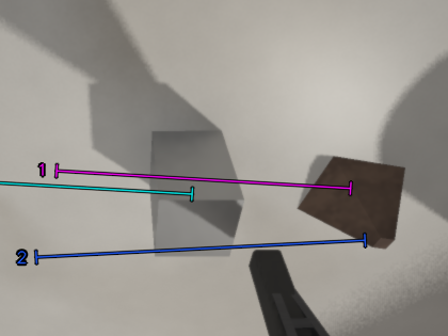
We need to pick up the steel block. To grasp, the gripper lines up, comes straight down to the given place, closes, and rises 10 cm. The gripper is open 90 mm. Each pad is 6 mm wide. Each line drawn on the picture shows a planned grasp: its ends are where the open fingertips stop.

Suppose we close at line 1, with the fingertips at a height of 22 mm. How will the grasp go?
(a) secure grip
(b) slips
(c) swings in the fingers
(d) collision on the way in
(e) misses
a
